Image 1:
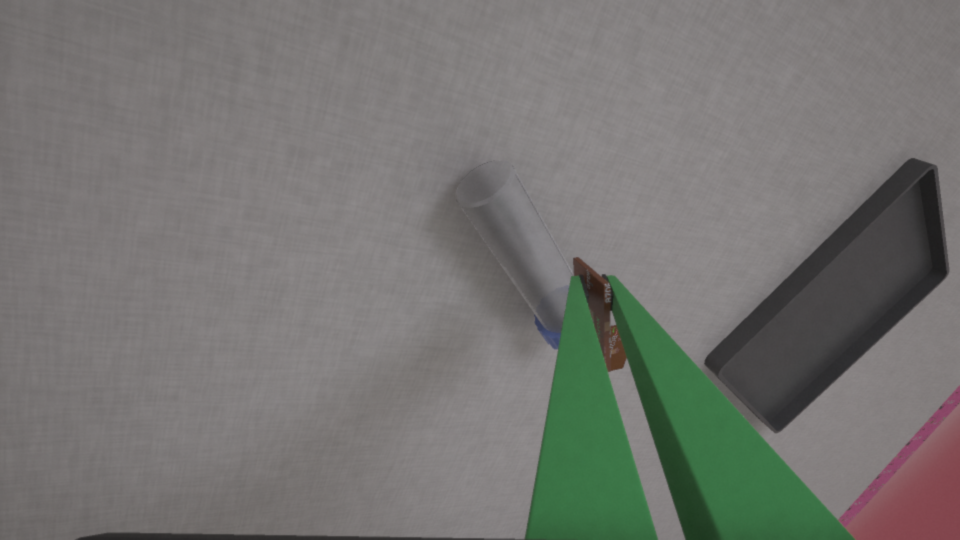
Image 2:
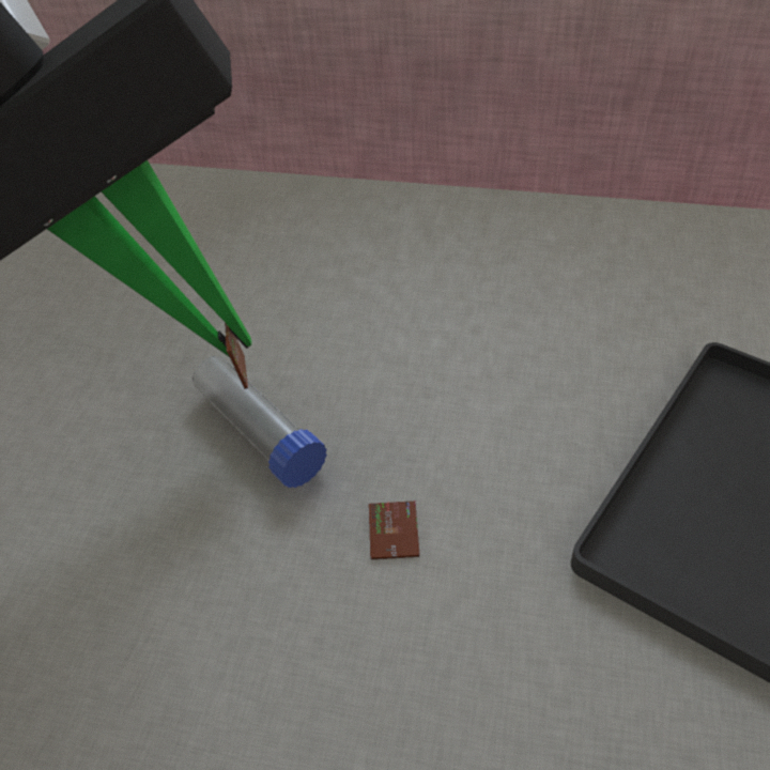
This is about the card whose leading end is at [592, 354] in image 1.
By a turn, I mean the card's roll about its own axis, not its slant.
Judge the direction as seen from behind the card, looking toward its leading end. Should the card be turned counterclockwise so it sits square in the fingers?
no
